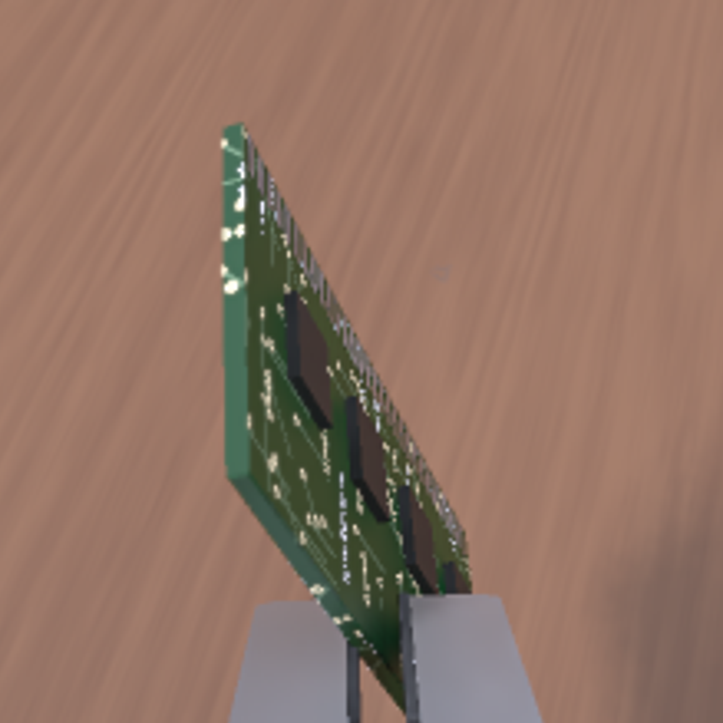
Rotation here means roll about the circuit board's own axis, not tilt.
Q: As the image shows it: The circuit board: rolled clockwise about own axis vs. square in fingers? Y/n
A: No

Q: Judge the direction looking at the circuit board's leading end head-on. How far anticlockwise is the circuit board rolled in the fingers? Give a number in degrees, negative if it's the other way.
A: -16

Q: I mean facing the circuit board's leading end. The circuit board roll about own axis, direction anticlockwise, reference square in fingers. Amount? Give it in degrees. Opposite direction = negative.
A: -16

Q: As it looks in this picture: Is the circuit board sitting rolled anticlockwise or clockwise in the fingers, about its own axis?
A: Anticlockwise
